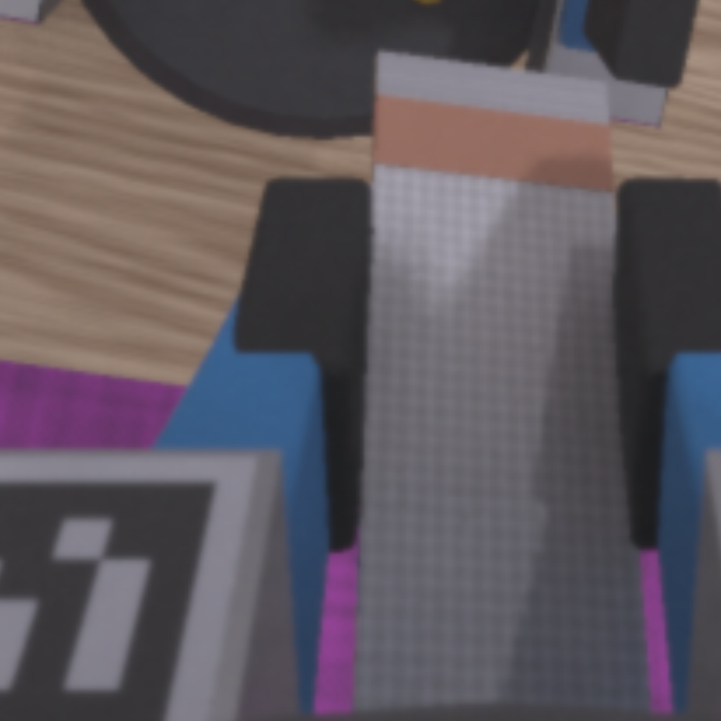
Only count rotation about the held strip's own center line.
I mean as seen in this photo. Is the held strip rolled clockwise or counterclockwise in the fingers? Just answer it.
clockwise
